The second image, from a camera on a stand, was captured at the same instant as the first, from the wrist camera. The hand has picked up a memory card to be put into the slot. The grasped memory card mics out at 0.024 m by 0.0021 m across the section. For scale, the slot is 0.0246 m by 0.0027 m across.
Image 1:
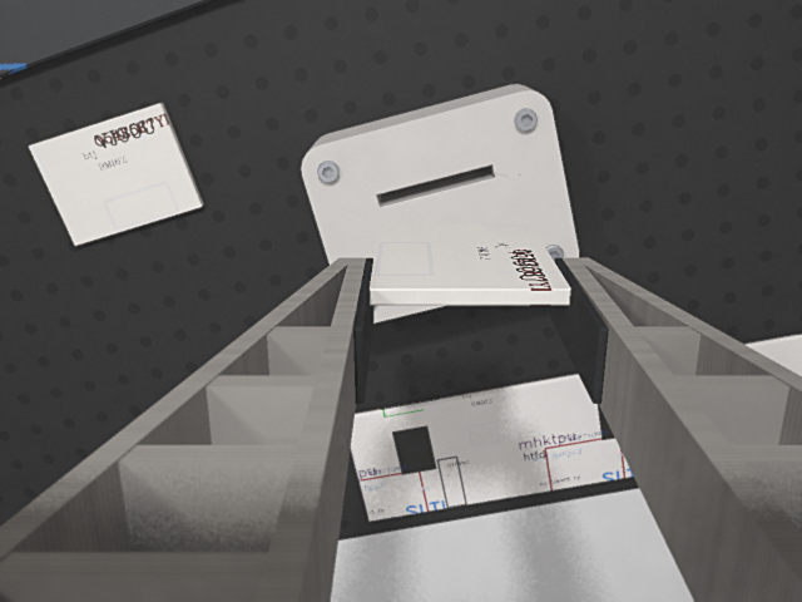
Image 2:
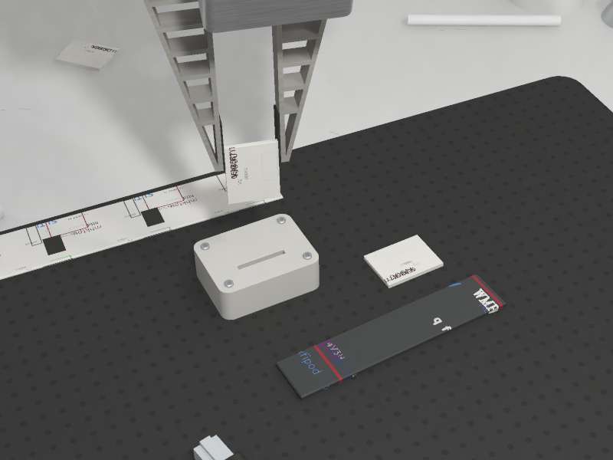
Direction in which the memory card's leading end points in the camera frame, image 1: [0.00, -0.35, 0.94]
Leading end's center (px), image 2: (254, 199)
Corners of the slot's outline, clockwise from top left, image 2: (236, 265), (283, 249), (285, 252), (238, 269)
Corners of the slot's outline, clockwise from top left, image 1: (376, 195), (492, 165), (495, 177), (379, 207)
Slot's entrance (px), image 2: (261, 259)
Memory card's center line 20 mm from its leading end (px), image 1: (463, 267)
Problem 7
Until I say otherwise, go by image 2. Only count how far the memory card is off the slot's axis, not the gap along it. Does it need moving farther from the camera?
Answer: Yes.
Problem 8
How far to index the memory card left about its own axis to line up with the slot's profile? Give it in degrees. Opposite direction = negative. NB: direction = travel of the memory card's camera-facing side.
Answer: -15
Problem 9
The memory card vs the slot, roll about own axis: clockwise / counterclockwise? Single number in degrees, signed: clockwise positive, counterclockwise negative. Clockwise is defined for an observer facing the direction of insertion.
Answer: +15
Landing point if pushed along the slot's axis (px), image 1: (443, 184)
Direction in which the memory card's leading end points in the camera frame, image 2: [0.02, 0.74, 0.67]
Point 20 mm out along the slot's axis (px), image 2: (259, 228)
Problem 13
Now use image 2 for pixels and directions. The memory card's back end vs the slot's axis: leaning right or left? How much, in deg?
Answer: 0°
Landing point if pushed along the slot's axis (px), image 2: (257, 260)
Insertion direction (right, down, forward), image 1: [0.00, -0.35, 0.94]
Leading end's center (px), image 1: (454, 230)
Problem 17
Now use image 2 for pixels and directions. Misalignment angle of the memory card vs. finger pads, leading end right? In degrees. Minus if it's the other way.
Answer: 0
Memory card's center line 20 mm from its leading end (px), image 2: (252, 165)
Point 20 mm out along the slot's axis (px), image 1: (439, 207)
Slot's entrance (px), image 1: (435, 186)
